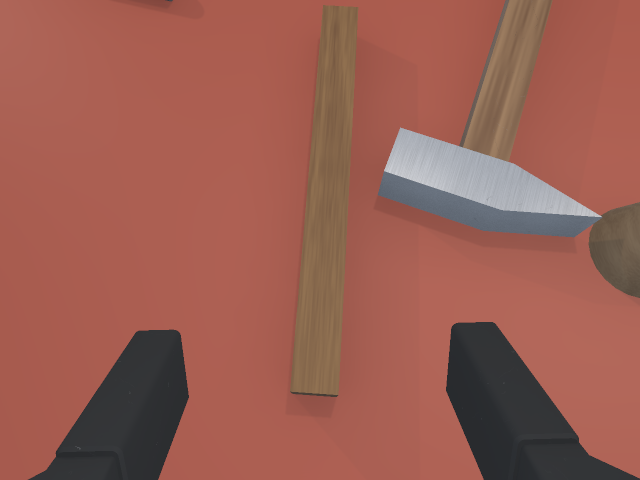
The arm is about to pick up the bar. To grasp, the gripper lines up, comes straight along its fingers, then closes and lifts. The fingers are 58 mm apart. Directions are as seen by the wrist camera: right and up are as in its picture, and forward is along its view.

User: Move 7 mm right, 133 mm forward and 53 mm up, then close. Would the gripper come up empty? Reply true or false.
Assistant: true

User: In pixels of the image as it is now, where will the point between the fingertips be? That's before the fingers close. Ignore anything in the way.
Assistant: (332, 187)

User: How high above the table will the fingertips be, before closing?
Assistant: 30 mm

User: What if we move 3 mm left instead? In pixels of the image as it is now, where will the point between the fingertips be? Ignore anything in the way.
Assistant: (305, 362)

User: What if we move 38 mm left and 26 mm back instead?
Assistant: (87, 402)
